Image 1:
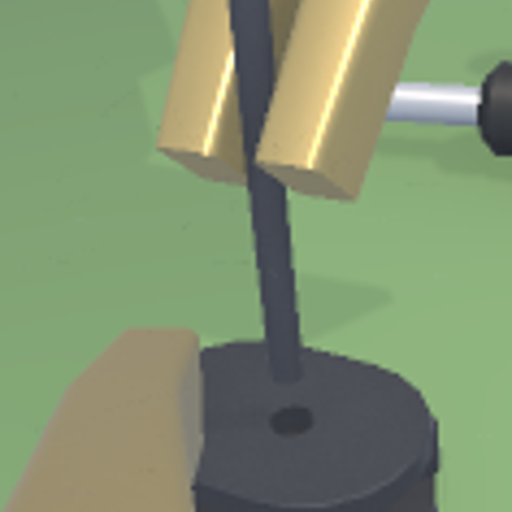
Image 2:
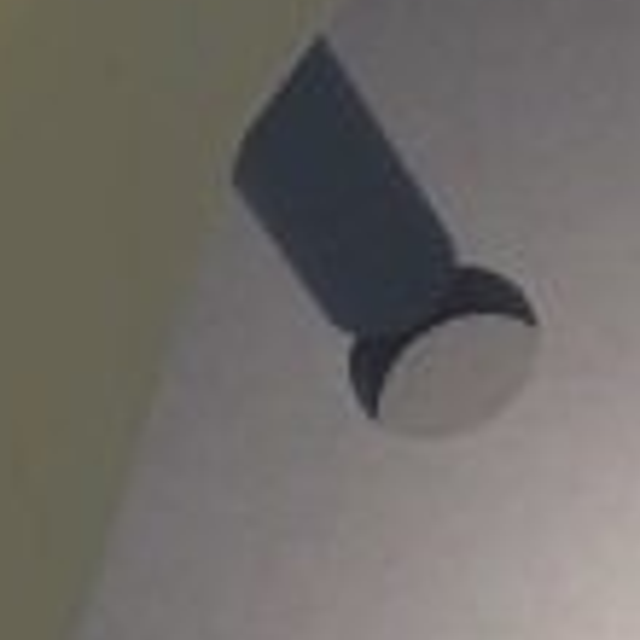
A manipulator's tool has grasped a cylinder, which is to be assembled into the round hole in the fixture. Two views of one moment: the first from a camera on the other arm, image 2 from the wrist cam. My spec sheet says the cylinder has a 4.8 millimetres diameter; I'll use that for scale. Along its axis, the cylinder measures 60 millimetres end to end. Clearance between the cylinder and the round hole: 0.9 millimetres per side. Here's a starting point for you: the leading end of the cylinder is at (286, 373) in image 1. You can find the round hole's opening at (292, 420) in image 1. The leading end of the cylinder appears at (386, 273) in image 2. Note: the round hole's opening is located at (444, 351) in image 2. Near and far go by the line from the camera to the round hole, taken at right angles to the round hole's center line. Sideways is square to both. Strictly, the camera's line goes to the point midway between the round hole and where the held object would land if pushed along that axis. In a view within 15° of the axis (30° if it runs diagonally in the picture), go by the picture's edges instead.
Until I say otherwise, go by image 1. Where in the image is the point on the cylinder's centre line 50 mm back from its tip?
(252, 42)
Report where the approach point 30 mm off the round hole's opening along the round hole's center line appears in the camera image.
(263, 238)
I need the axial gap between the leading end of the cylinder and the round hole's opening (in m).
0.0079 m
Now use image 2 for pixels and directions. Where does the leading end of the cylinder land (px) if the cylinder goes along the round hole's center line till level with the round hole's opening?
(442, 370)
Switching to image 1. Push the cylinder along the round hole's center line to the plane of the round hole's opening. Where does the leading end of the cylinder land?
(293, 417)
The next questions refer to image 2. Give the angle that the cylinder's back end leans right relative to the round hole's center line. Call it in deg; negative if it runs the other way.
-1.8
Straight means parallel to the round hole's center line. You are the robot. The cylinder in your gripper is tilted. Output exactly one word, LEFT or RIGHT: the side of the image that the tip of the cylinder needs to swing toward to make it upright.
LEFT
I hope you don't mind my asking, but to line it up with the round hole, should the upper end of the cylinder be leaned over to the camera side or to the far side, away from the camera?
Camera side
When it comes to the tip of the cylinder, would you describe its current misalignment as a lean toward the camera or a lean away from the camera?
Toward
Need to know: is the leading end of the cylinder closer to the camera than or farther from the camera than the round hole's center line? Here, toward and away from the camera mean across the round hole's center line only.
Closer
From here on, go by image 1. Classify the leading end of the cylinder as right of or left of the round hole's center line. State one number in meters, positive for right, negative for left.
0.0003
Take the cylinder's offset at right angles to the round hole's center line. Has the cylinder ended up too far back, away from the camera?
Yes
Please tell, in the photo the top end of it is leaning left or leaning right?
right
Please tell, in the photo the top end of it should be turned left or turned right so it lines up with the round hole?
left
